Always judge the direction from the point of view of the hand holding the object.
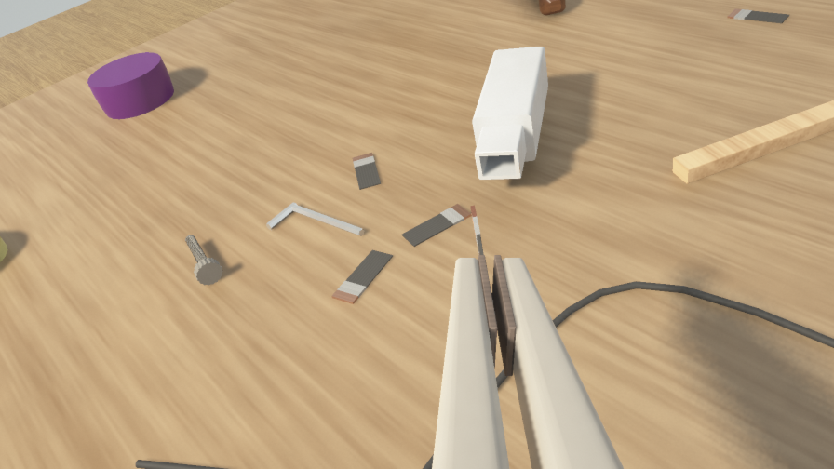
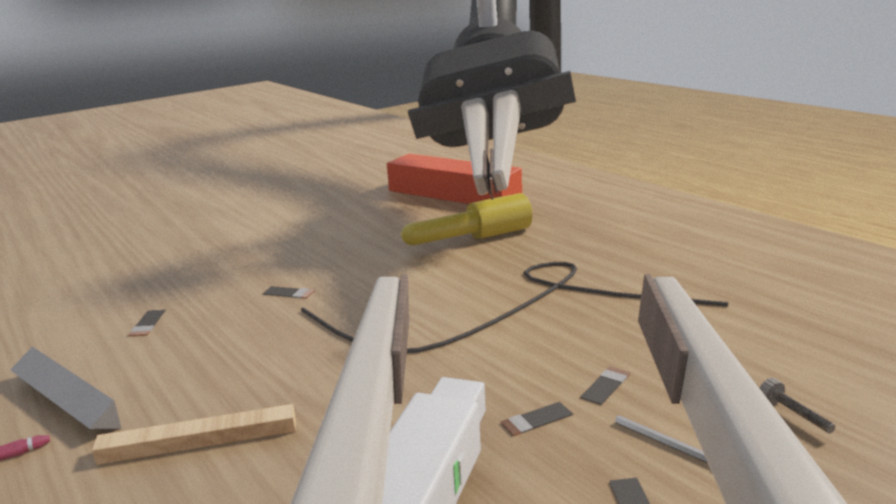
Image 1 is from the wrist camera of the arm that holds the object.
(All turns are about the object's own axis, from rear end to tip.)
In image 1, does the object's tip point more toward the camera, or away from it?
Away
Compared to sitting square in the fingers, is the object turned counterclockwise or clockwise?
Counterclockwise
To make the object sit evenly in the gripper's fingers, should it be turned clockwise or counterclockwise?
Clockwise
